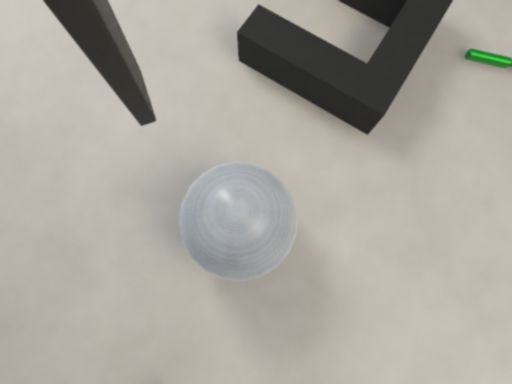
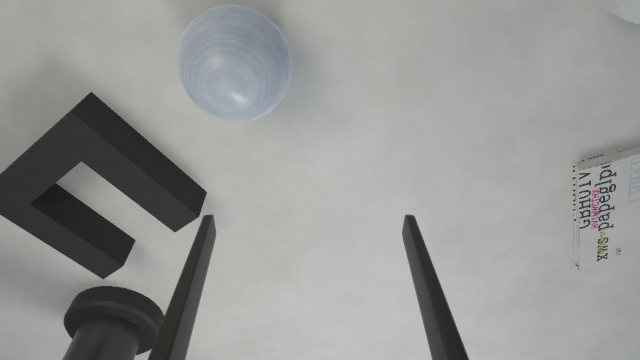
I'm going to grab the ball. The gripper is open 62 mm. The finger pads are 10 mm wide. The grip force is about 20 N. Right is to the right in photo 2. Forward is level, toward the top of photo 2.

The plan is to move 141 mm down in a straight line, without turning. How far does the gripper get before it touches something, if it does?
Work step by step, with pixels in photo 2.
Path of the gripper's tip: [309, 223] to [310, 65]
Height above the table: 163 mm to 23 mm
After 102 mm, a finger hits the ball at [245, 86].
Answer: About 102 mm
